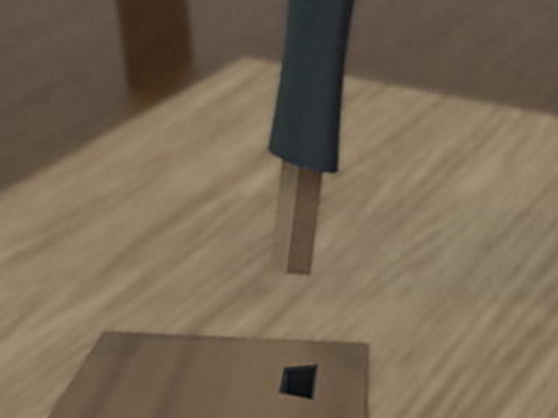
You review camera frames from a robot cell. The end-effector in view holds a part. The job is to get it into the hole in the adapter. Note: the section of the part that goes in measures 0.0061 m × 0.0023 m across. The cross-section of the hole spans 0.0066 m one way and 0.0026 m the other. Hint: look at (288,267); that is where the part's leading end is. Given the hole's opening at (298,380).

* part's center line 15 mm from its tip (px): (305,120)
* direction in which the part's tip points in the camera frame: [-0.11, 0.98, 0.15]
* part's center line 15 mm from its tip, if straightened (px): (289,121)
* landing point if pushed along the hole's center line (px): (288,330)

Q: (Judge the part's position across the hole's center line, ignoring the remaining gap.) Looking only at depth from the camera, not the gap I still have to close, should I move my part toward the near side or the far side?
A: Toward the near side.

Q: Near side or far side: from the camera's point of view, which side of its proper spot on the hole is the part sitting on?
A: Far side

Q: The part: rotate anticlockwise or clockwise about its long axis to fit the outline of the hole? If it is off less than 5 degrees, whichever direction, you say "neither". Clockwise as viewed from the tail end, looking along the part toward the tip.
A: clockwise

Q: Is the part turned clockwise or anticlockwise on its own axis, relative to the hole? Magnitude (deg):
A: 26.0 degrees anticlockwise

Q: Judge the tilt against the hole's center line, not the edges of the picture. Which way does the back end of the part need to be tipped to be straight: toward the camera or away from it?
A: The back end needs to be tipped toward the camera.

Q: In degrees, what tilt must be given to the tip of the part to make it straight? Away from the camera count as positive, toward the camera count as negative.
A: +4.6°
